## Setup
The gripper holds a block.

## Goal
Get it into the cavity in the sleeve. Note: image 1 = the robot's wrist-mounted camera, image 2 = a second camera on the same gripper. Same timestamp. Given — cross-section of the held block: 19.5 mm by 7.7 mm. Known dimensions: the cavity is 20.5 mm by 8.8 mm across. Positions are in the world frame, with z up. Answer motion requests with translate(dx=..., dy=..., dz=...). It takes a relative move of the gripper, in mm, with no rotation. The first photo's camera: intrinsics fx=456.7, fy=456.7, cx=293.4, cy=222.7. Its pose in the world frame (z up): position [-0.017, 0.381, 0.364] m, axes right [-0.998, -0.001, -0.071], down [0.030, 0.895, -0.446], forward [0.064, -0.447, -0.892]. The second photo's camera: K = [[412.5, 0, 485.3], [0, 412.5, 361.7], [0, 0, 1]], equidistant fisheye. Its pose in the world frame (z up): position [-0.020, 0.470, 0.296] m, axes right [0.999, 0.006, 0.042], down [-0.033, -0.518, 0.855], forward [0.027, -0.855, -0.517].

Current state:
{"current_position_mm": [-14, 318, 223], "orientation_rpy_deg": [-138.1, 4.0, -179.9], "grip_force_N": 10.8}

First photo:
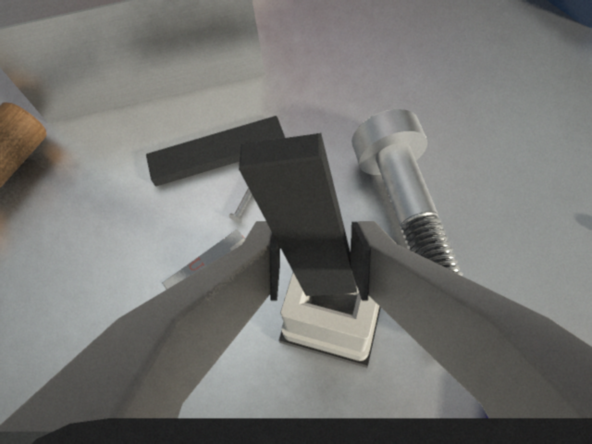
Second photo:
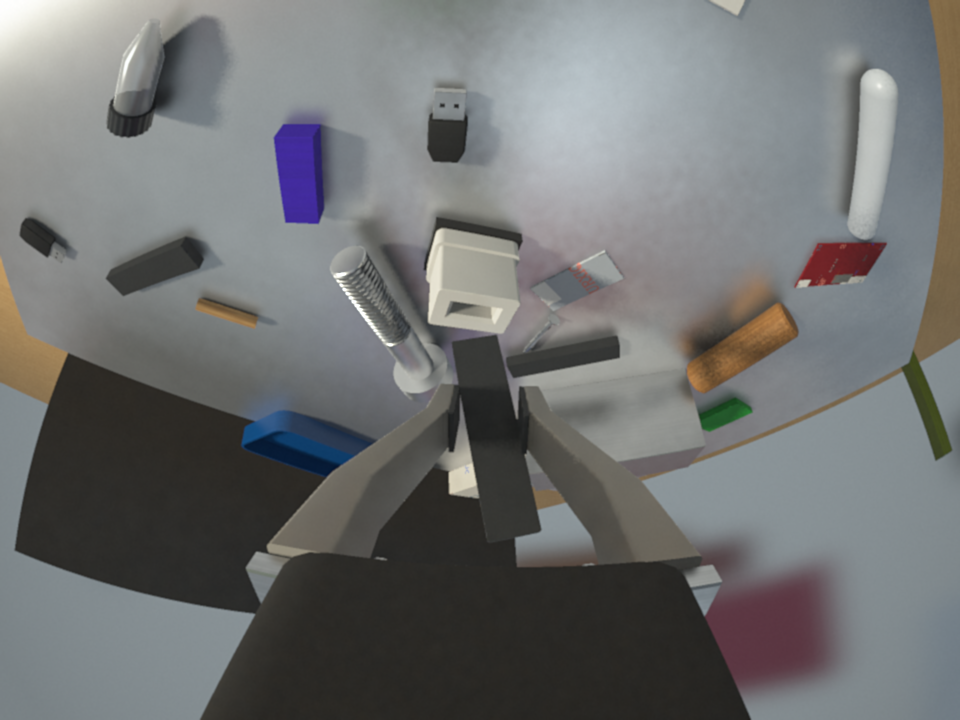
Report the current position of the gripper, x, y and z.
[-14, 318, 223]
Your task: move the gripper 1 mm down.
translate(dx=0, dy=0, dz=-1)
